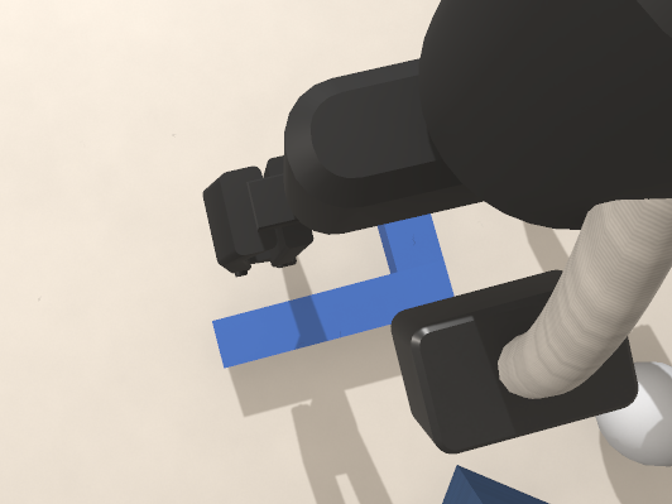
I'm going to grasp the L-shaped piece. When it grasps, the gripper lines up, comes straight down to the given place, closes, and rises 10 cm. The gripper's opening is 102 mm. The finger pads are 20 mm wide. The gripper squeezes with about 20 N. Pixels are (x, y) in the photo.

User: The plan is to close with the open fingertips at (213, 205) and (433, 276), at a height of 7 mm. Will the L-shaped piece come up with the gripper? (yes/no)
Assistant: no
